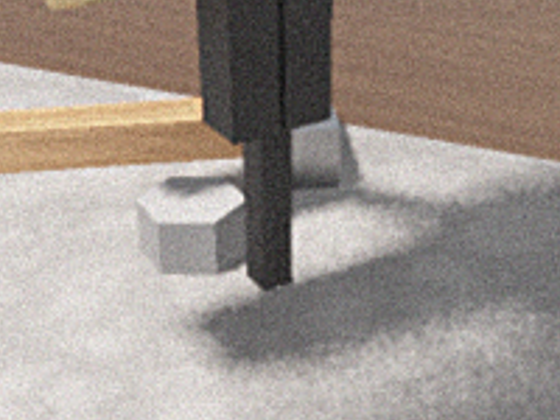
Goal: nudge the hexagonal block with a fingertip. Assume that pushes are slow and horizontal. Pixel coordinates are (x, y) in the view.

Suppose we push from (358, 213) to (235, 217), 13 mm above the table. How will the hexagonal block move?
It slides along with almost no turn.
